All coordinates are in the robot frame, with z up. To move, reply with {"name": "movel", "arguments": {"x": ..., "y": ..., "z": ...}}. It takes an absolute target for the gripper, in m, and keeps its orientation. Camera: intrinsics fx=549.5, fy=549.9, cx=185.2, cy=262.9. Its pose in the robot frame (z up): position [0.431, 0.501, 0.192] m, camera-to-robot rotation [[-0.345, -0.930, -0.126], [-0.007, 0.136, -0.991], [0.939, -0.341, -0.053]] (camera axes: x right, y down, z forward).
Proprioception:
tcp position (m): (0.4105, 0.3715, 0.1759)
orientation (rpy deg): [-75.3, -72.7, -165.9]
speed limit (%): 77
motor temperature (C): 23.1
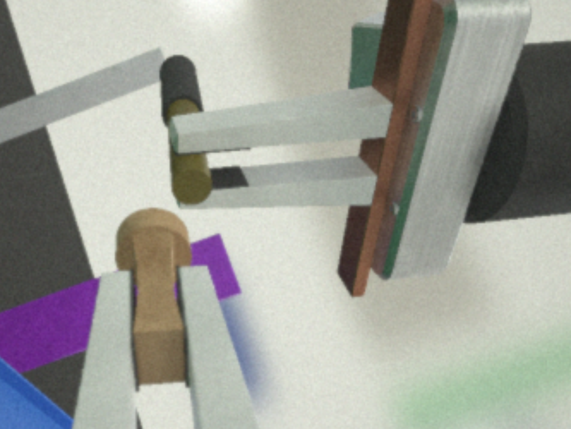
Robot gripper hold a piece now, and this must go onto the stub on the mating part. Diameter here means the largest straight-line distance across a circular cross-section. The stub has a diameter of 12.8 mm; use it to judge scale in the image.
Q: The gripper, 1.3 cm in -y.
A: {"name": "movel", "arguments": {"x": 0.4105, "y": 0.3585, "z": 0.1759}}
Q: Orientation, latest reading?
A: [-75.3, -72.7, -165.9]
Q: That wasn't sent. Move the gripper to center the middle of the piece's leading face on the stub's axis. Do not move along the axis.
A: {"name": "movel", "arguments": {"x": 0.4072, "y": 0.3713, "z": 0.1877}}
